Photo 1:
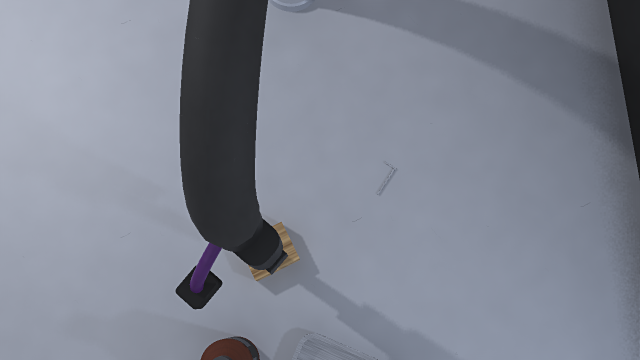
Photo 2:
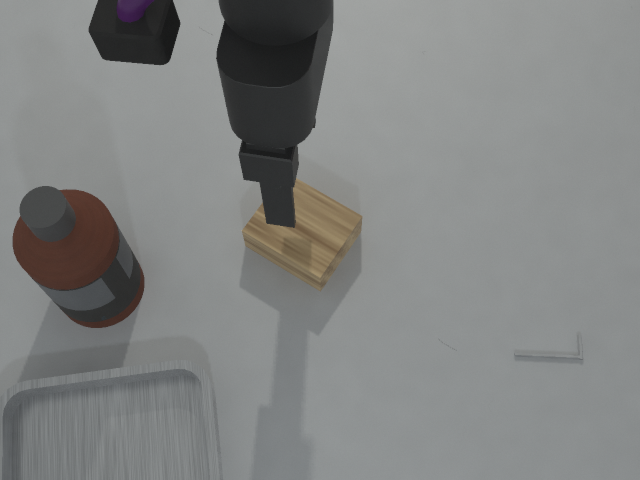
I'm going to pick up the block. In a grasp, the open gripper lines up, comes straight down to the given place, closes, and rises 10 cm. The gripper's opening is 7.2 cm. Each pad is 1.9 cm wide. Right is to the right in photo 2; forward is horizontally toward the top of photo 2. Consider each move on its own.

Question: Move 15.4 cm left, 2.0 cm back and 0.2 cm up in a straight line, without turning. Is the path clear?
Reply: No.

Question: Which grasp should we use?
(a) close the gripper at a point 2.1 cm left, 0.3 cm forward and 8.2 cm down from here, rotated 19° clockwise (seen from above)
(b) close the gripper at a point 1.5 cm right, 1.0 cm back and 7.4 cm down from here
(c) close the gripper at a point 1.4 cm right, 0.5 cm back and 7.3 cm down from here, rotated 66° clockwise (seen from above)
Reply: (a)

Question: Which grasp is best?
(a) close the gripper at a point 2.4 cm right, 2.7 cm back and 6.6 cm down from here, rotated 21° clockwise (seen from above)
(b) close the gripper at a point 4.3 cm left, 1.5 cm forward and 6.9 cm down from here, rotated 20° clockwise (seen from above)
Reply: (a)

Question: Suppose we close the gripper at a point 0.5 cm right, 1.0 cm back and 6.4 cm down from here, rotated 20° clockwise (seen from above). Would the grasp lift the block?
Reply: Yes.

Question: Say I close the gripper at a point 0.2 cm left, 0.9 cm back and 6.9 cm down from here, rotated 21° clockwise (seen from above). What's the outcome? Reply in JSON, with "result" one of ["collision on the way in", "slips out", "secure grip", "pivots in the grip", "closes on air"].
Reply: {"result": "secure grip"}

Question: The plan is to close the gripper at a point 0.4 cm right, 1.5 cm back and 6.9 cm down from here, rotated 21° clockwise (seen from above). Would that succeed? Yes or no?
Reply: Yes

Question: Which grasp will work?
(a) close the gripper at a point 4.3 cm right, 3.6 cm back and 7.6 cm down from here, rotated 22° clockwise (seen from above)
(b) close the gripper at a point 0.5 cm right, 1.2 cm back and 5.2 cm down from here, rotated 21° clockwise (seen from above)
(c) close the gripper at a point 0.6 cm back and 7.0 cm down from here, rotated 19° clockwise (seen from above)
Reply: (c)

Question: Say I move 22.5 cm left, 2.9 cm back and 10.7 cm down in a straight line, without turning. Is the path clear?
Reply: No.
